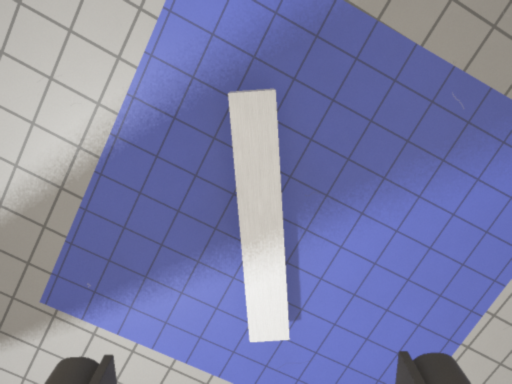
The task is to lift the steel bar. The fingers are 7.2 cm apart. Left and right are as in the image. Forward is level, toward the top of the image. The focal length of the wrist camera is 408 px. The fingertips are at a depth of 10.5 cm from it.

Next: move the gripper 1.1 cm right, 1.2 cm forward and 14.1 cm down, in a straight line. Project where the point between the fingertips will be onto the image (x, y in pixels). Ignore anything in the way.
(274, 181)

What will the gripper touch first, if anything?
Nothing

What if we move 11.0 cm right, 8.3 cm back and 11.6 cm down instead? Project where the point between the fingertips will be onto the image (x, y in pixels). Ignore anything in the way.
(441, 348)

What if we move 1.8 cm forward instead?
(256, 307)

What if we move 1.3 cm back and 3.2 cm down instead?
(255, 334)

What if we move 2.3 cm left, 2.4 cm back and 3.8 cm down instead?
(191, 351)
